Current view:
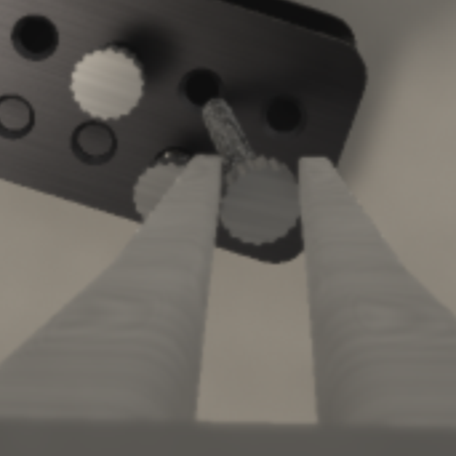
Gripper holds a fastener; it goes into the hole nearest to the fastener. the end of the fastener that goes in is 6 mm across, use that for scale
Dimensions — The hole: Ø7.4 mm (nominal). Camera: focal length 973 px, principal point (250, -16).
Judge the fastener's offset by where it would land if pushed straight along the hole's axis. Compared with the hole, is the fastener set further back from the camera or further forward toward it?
Further back

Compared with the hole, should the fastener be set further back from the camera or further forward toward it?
Further forward

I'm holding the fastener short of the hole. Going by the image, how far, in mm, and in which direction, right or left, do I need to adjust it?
3.8 mm, left

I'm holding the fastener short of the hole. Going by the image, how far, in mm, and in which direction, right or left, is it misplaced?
3.8 mm, right

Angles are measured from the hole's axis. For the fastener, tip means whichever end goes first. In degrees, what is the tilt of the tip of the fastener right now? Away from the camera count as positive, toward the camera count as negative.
-2.4°

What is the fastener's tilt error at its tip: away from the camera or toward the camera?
The tip is off by 2.4° toward the camera.

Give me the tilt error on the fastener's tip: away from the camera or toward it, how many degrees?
Toward the camera, 2.4°

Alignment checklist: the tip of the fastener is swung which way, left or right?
left
